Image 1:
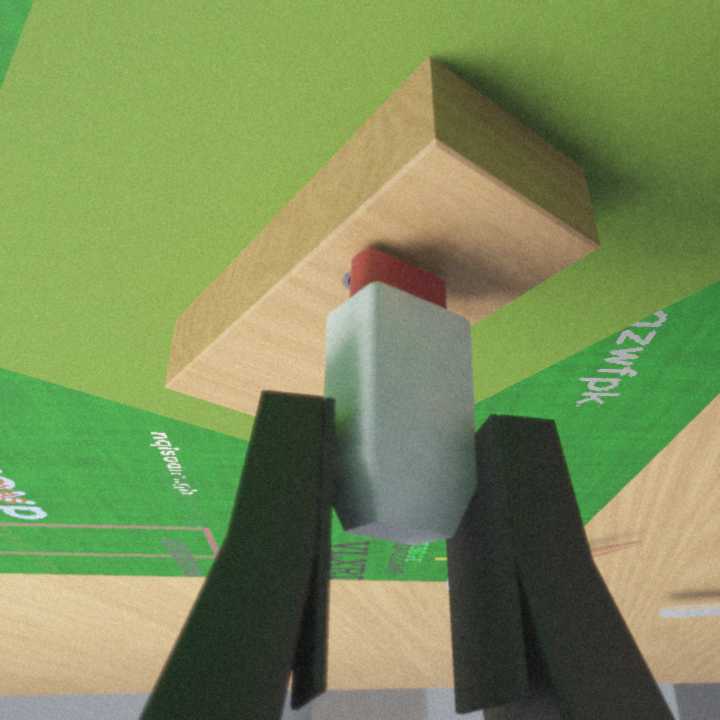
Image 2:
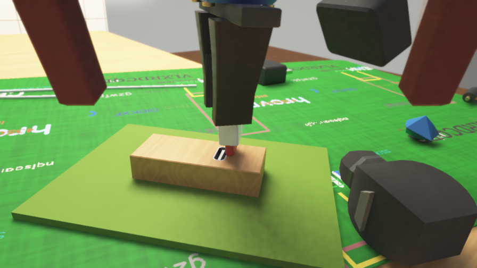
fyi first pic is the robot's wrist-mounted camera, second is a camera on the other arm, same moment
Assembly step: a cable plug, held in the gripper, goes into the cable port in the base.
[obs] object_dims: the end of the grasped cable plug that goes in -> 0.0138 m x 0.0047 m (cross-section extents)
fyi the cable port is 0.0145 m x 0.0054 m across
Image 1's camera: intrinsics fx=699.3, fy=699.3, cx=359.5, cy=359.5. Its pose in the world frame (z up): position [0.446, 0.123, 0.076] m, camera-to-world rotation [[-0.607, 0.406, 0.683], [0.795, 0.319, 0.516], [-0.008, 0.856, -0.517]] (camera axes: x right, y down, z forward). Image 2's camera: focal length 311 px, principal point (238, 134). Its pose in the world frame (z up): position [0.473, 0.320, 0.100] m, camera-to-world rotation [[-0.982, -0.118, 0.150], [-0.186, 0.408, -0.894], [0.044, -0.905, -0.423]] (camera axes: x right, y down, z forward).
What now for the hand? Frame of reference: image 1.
Swing the cable plug's rear end 5° toward the camera, pivoting on its tip. Turn it 2° clockwise, as seen from its rear end. Shift the cable plug 0.6 mm left and 6.0 mm away from the camera. Then slide it straight in.

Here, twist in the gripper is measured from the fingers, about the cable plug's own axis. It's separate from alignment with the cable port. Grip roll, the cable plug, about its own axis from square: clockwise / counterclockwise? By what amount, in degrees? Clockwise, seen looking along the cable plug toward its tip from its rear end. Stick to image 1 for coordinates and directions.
clockwise, 24°
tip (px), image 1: (399, 271)
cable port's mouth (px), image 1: (395, 292)
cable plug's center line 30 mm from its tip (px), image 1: (398, 496)
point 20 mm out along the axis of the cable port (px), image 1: (398, 422)
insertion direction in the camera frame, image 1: [0.01, -0.86, 0.52]
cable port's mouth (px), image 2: (221, 153)
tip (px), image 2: (231, 150)
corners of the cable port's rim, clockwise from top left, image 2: (219, 146), (229, 148), (223, 160), (213, 159)
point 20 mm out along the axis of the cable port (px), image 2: (222, 119)
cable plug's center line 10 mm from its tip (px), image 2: (230, 133)
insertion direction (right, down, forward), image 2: [-0.04, 0.91, 0.42]
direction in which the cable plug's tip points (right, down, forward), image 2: [0.04, 0.90, 0.44]
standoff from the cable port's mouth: 1.0 mm
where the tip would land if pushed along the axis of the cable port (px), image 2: (231, 151)
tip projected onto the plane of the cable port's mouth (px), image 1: (399, 265)

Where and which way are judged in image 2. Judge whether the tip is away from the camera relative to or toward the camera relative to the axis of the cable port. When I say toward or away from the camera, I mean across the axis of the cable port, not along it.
away

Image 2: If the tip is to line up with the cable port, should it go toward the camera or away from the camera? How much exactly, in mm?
toward, 2.4 mm

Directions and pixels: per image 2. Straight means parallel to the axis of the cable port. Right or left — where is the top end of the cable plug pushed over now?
It is pushed over to the left.

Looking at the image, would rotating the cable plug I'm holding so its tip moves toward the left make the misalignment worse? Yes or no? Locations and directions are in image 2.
No
